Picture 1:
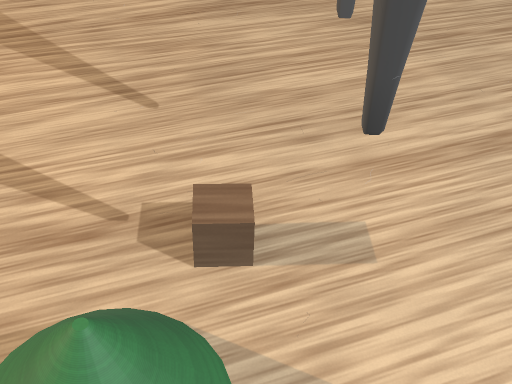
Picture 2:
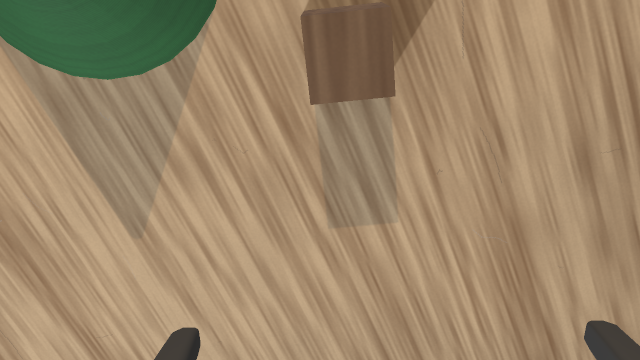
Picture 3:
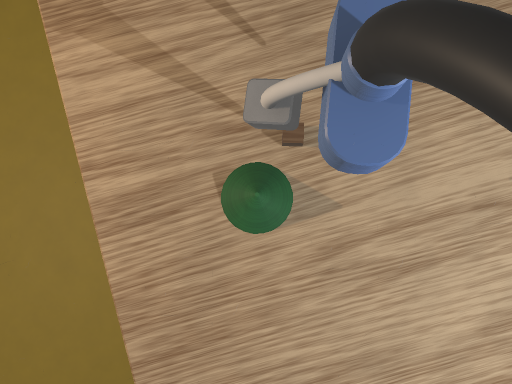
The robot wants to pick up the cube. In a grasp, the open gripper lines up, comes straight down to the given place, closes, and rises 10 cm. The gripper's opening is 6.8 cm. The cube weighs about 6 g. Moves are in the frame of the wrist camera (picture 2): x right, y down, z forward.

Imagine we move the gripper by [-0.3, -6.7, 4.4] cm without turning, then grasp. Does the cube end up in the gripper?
Yes
